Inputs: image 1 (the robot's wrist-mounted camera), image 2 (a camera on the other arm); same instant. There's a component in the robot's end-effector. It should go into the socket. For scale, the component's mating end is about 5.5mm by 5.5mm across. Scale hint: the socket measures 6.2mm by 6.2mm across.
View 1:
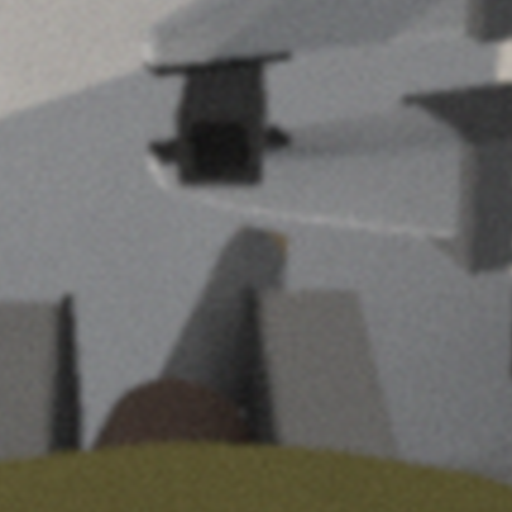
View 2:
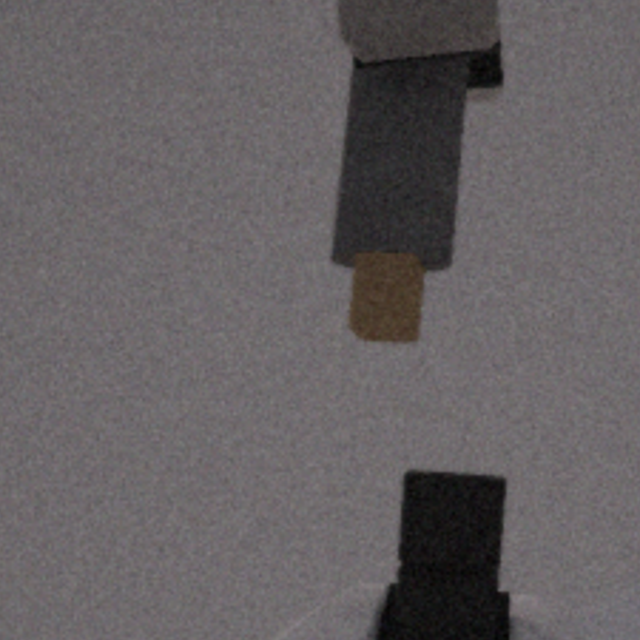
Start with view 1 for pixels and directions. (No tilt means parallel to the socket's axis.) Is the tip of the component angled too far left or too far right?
Too far right

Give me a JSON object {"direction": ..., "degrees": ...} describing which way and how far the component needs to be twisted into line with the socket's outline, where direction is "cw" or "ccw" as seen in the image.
{"direction": "ccw", "degrees": 9}

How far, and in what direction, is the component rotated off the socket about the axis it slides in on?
9 degrees clockwise

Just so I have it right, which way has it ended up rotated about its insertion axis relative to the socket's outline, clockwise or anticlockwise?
Clockwise

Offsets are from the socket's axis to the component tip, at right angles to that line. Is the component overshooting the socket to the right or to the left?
right

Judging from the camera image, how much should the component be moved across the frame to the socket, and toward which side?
5.5 mm toward the left

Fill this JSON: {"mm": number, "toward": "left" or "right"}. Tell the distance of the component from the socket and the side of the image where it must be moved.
{"mm": 5.5, "toward": "left"}

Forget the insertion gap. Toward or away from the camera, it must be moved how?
Toward the camera

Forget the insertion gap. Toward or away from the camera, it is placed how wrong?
Too far away from the camera
